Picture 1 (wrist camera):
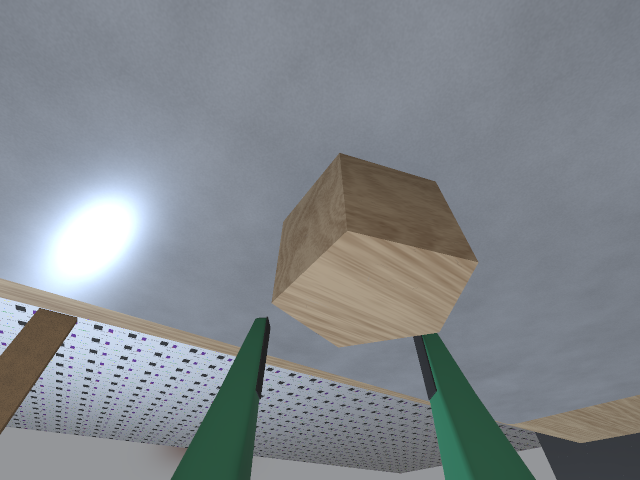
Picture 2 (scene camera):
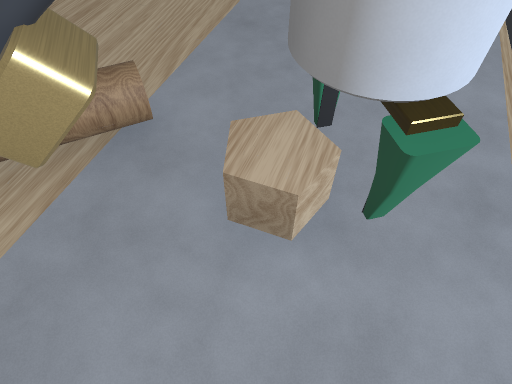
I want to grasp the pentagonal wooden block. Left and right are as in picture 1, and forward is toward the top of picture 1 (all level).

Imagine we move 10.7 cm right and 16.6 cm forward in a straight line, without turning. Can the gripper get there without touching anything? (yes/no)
no
